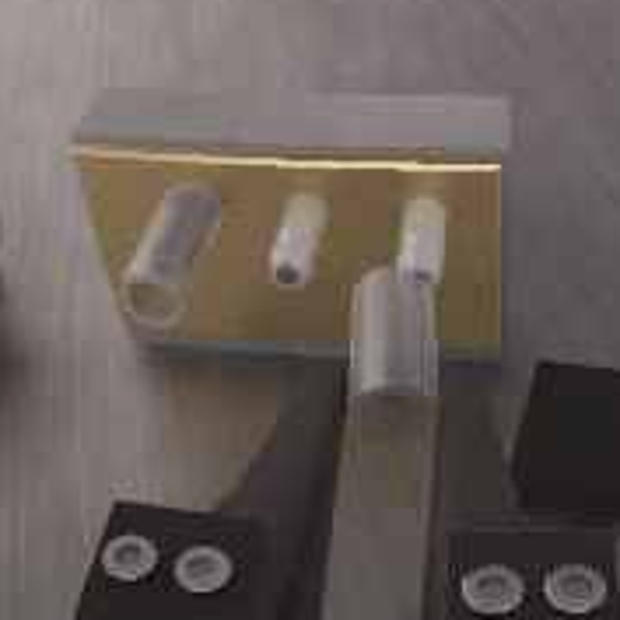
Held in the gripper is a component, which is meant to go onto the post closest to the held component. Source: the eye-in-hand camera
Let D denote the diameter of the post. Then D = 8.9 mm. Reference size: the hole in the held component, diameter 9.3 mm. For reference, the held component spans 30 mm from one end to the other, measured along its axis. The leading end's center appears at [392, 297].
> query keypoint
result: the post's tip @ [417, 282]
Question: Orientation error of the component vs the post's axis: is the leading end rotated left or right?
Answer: left
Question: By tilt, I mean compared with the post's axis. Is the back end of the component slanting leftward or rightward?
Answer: It slants rightward.
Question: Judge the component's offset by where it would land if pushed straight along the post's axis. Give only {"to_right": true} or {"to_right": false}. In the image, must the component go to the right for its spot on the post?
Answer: {"to_right": true}
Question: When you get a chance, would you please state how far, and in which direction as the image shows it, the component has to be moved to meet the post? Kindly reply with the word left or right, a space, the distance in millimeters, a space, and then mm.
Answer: right 3.9 mm
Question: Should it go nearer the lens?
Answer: No
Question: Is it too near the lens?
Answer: Yes
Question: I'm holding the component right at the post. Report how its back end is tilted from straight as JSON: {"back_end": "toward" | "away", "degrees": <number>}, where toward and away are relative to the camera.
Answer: {"back_end": "toward", "degrees": 8}
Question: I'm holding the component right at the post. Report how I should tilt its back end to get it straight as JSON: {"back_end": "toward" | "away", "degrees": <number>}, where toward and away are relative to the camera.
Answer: {"back_end": "away", "degrees": 8}
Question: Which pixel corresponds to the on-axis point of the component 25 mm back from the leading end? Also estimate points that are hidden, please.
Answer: [393, 396]
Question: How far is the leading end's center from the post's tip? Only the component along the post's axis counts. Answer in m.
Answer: 0.0127 m
